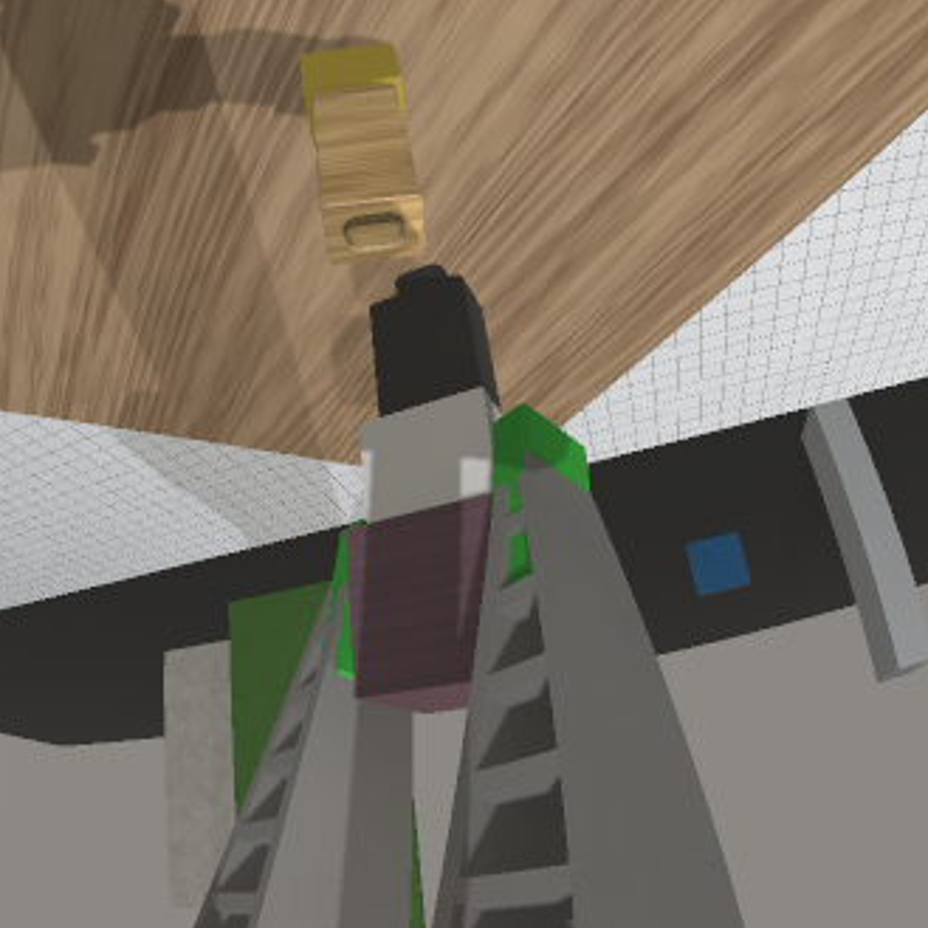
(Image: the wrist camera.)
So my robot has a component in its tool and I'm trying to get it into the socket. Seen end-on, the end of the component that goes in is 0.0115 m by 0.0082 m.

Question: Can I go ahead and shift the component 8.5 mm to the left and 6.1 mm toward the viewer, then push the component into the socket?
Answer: No. Swing the component's tail end 2.7 degrees toward the viewer, pivoting on its tip. Turn it 22.2 degrees clockwise, as seen from its tail end. Then make that move, and guide it straight in.
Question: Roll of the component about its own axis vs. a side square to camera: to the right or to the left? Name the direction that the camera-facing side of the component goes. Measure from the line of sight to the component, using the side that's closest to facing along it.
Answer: left
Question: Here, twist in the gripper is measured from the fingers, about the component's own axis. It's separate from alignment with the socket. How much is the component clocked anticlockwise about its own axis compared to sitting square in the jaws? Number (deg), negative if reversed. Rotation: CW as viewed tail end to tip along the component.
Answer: -25.8
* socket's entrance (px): (374, 232)
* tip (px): (422, 279)
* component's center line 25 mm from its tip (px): (436, 374)
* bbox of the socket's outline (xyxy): [344, 214, 404, 249]
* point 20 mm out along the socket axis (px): (384, 297)
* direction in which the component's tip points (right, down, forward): [-0.05, -0.92, 0.39]
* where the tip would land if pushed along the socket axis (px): (415, 245)
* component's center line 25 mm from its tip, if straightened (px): (439, 370)
